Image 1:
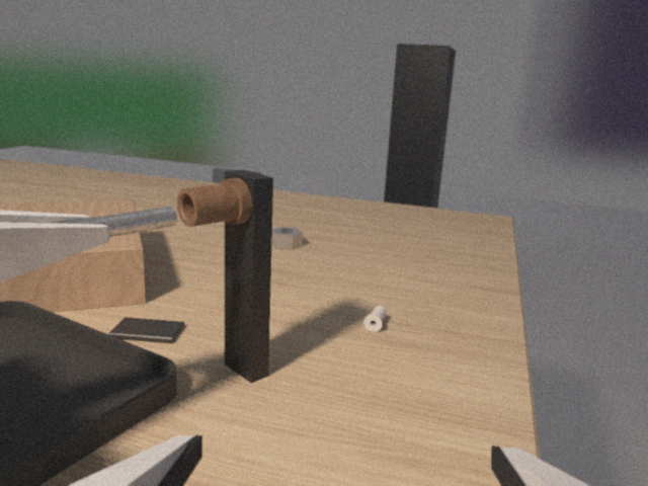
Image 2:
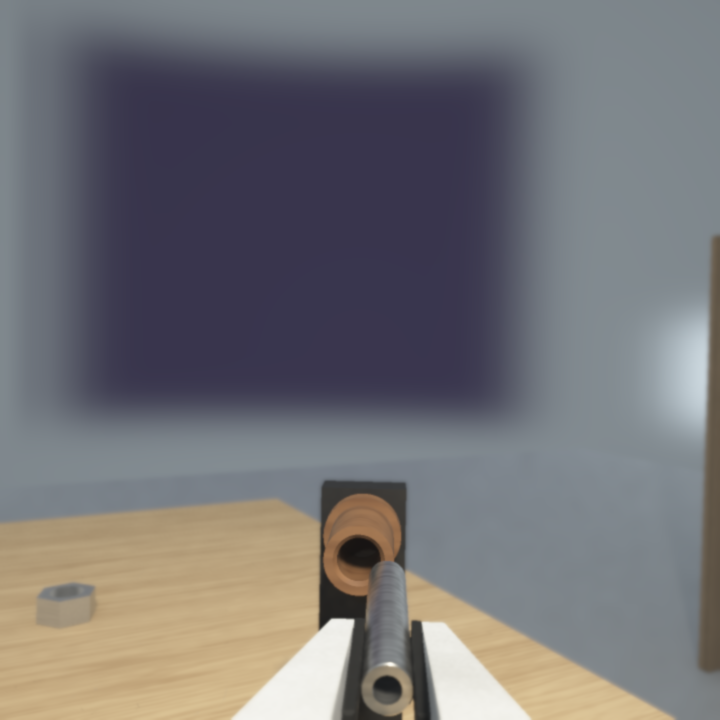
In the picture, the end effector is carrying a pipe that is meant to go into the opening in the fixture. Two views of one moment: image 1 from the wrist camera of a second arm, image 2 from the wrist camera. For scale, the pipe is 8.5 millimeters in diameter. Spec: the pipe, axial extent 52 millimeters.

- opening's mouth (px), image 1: (186,207)
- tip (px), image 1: (172,216)
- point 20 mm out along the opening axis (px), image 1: (143,213)
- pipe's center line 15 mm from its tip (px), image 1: (138,221)
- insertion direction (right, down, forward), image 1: [0.73, -0.17, 0.67]
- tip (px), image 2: (387,579)
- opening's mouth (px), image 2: (358,560)
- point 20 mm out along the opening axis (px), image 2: (354,588)
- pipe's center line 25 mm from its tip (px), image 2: (387,622)
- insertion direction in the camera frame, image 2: [0.04, -0.03, 1.00]
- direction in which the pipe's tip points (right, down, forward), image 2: [0.04, -0.03, 1.00]
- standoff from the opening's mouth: 10.8 mm
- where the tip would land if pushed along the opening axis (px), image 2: (387,564)
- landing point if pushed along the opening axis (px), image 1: (195,212)
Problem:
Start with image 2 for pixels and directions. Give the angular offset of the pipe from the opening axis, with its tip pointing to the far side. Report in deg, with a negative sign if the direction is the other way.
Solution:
0
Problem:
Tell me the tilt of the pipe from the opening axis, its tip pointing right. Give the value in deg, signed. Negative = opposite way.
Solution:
0
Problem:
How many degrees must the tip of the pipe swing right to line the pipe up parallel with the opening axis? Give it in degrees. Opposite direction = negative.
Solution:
0
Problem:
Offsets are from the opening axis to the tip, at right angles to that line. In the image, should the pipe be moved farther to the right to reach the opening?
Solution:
No
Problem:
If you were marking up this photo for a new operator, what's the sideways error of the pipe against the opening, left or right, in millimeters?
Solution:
Right, 7.0 mm
